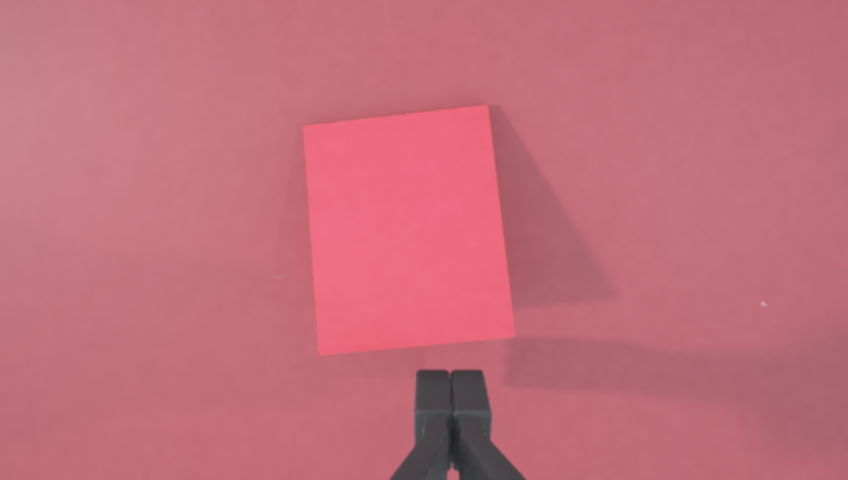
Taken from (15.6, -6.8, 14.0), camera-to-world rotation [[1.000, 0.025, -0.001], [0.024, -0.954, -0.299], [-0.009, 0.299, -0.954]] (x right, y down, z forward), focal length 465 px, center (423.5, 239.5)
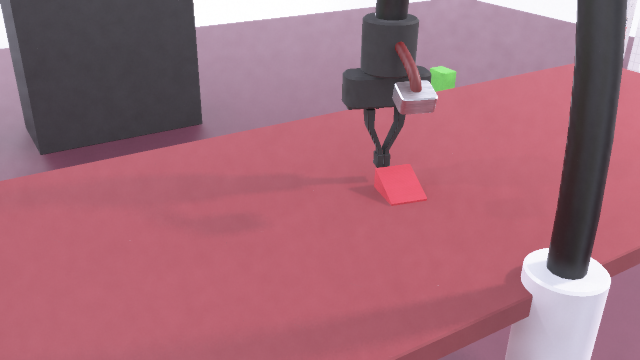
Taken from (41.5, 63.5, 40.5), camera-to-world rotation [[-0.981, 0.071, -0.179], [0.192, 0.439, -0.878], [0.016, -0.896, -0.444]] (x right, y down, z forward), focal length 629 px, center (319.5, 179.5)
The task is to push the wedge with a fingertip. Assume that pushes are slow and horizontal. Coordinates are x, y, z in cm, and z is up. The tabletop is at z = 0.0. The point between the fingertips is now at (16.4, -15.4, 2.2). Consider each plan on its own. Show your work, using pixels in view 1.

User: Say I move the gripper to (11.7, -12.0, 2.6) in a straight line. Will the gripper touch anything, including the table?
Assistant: Path of the gripper's tip: (449, 396) to (280, 289)
Height above the table: 2.2 cm to 2.6 cm
After 1.6 cm, a finger hits the wedge at (372, 349).
Answer: Yes

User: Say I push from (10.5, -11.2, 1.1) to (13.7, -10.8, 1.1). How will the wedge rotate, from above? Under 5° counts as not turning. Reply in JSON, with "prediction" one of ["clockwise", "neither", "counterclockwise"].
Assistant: Center of mass: (409, 248)
Path: (250, 244) to (359, 233)
Looking along the push, its line passes 0.6 cm left of the center of mass.
Pushing on the left turns it clockwise.
Answer: {"prediction": "clockwise"}

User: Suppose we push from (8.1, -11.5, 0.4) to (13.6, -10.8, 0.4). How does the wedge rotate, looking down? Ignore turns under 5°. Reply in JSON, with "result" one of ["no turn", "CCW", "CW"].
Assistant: Center of mass: (409, 248)
Path: (181, 246) to (360, 227)
Looking along the push, its line passes 0.6 cm left of the center of mass.
Pushing on the left turns it clockwise.
Answer: {"result": "CW"}

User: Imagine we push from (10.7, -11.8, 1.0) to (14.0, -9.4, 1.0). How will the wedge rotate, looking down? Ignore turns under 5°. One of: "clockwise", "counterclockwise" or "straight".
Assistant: Center of mass: (409, 248)
Path: (260, 262) to (370, 185)
Looking along the push, its line passes 2.1 cm left of the center of mass.
Pushing on the left turns it clockwise.
Answer: clockwise

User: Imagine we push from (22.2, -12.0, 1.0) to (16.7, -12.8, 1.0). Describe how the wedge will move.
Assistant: Center of mass: (409, 248)
Path: (644, 279) to (460, 297)
Looking along the push, its line passes 1.7 cm left of the center of mass.
Pushing on the left turns it clockwise.
Answer: It slides, and turns clockwise by about 20° (seen from above).

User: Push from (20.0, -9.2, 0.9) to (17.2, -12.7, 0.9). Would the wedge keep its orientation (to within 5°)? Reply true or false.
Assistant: Center of mass: (409, 248)
Path: (580, 185) to (474, 295)
Looking along the push, its line passes 2.5 cm left of the center of mass.
Pushing on the left turns it clockwise.
Answer: false

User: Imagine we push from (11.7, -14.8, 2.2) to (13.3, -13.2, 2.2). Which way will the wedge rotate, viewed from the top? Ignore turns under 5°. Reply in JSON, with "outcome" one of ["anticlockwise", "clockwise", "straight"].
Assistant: Center of mass: (409, 248)
Path: (287, 376) to (343, 325)
Looking along the push, its line passes 0.1 cm right of the center of mass.
That leaves almost no lever to turn it.
Answer: {"outcome": "straight"}
